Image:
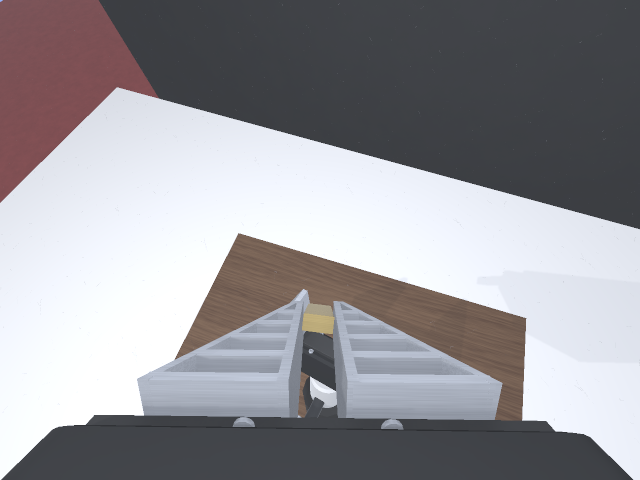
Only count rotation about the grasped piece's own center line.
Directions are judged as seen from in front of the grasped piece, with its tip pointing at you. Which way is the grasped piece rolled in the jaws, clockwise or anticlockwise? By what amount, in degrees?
Anticlockwise, 6 degrees
